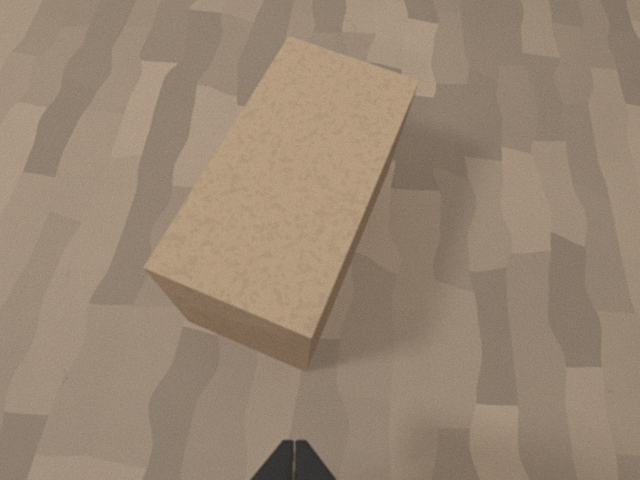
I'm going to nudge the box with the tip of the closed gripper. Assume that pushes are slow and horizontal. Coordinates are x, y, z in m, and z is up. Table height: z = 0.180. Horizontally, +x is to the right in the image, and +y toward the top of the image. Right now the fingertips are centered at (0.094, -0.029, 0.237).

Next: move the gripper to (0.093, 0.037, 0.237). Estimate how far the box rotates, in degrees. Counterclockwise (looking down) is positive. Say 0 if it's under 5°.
0

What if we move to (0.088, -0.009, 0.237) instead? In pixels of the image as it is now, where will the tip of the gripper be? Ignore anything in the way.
(274, 384)

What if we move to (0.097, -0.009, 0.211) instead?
(304, 393)

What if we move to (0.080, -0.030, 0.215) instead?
(246, 463)
